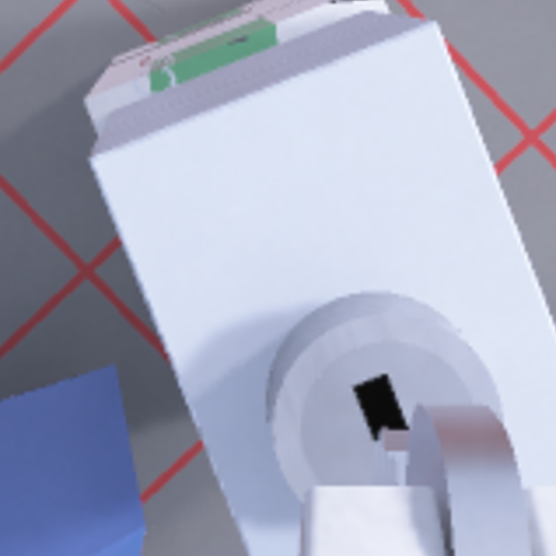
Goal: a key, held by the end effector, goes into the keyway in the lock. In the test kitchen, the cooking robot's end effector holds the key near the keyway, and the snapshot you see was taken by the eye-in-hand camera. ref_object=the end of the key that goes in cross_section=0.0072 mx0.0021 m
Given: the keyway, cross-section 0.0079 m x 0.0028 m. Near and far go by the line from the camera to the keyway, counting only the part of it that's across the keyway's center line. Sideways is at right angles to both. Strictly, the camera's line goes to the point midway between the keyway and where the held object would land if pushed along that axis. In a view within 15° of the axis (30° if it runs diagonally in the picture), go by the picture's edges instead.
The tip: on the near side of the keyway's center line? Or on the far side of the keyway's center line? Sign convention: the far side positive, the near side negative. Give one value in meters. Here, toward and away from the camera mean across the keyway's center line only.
-0.002

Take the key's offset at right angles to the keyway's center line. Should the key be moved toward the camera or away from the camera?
away from the camera

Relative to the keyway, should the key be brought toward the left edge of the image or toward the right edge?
It should be brought toward the right edge.

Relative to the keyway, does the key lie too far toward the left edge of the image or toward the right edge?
It lies too far toward the left edge.

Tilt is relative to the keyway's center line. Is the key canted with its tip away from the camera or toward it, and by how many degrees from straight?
Tip away from the camera, 5°

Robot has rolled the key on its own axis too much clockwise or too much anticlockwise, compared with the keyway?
clockwise
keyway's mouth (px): [388, 427]
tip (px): [389, 456]
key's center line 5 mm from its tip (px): [397, 474]
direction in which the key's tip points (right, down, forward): [0.05, 0.00, 1.00]
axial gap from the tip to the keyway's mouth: 0.013 m
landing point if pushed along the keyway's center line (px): [365, 404]
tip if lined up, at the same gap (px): [414, 481]
